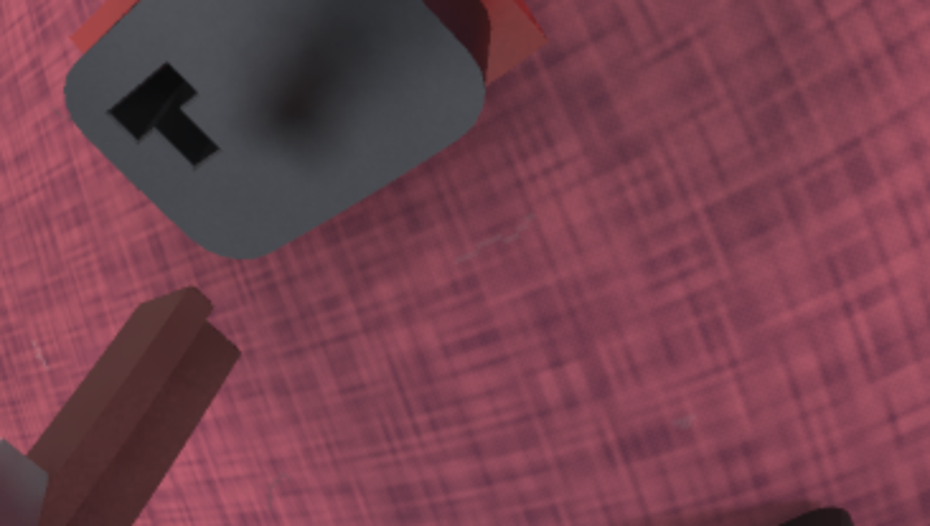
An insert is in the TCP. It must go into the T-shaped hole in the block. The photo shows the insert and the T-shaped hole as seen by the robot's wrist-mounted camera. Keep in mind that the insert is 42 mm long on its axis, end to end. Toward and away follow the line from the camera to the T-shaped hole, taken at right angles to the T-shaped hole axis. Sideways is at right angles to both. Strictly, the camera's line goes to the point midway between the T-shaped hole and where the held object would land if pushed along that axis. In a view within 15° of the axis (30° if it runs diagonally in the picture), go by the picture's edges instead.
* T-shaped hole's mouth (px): (171, 125)
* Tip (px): (201, 321)
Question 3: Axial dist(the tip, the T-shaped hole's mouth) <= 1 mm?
No
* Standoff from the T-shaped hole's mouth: 19.7 mm
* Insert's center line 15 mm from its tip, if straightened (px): (149, 420)
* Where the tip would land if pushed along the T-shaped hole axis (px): (253, 216)
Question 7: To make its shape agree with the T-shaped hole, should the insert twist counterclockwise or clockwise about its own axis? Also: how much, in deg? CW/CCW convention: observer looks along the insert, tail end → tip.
0°
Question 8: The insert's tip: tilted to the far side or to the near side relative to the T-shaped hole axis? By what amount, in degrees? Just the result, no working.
11° to the near side
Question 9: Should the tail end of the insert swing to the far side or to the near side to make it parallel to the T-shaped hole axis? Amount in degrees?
11° to the near side
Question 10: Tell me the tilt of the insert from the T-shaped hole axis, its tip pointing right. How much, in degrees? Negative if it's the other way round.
4
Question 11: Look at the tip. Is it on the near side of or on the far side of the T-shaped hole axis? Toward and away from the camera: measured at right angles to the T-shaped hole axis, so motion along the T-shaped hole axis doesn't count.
Far side
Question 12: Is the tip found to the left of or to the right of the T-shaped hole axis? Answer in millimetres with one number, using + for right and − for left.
15.0
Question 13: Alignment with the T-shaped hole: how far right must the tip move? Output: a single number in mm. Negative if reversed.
-15.0
